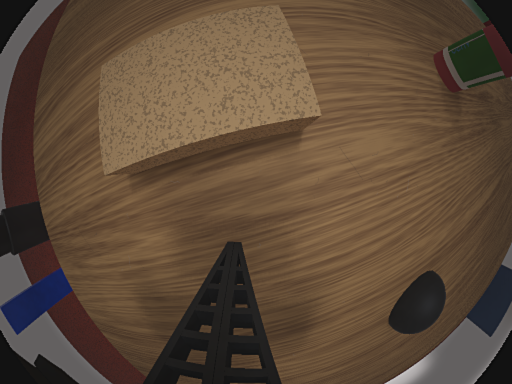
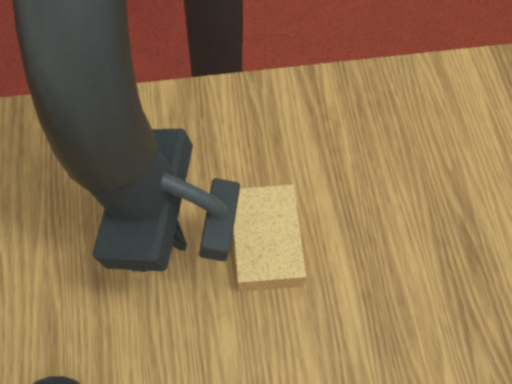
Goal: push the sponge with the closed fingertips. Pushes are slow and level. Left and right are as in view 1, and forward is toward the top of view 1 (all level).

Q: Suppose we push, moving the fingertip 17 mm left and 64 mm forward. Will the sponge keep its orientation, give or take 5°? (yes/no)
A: yes
